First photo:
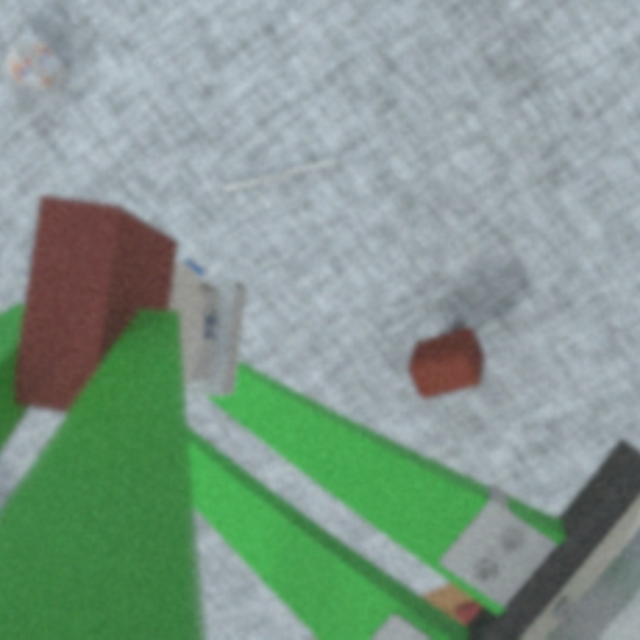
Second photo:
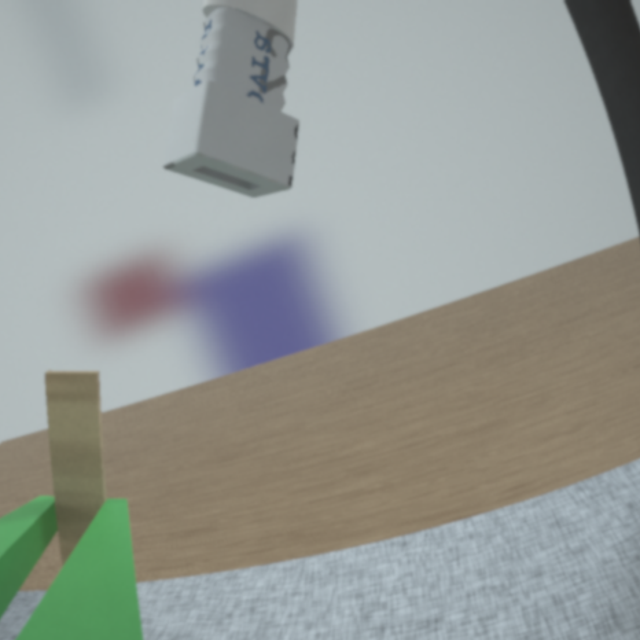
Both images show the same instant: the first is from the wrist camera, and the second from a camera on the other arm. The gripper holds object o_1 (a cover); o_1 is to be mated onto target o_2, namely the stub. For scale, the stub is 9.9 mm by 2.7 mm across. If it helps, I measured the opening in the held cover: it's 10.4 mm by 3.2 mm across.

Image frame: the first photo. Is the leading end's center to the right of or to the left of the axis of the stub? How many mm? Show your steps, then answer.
Leading end at (208, 336), stub at (70, 362)
Gap along the axis ≈ 31.5 mm
Pushed straight on, it lands at (234, 306)
Its miss has a component of 166.0 px right
Scale that way ≈ 5.37 px/mm
Offset = 166.0 / 5.37 = 30.9 mm
Answer: 30.9 mm right
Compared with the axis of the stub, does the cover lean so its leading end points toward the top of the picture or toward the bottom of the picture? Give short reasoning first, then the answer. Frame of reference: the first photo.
Leading end at (208, 336)
50 mm back along its center line: (132, 320)
If it were straight, that would be at (141, 413)
The difference has a component of 90.5 px toward the top of the picture
At about 8.89 px/mm, that's 90.5 / 8.89 = 10.2 mm
Its tail end leans asin(10.2 / 50) = 12° that way, so its leading end points toward the bottom of the picture
Answer: down
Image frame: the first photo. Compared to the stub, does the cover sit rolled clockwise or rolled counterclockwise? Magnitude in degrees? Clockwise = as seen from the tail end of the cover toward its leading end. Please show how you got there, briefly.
Across its leading end, its midline runs from (202, 391) to (215, 281)
Matched to the stub, that would run from (174, 379) to (243, 292)
So it's rolled about 31° counterclockwise
Answer: 31° counterclockwise
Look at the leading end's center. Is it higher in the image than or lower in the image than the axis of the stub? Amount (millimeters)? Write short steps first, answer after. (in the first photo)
Leading end at (208, 336), stub at (70, 362)
Gap along the axis ≈ 31.5 mm
Pushed straight on, it lands at (234, 306)
Its miss has a component of 62.9 px toward the top of the picture
Scale that way ≈ 5.33 px/mm
Offset = 62.9 / 5.33 = 11.8 mm
Answer: 11.8 mm higher
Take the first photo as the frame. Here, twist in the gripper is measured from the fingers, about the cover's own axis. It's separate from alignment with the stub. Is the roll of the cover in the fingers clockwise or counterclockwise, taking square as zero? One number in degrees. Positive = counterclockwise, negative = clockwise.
-5
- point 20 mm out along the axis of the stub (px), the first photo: (38, 384)
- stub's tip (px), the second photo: (71, 371)
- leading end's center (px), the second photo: (227, 178)
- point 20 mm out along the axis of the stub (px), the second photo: (68, 262)
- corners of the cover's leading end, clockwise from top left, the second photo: (160, 168), (195, 153), (293, 189), (253, 199)
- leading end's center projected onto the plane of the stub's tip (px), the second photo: (228, 392)
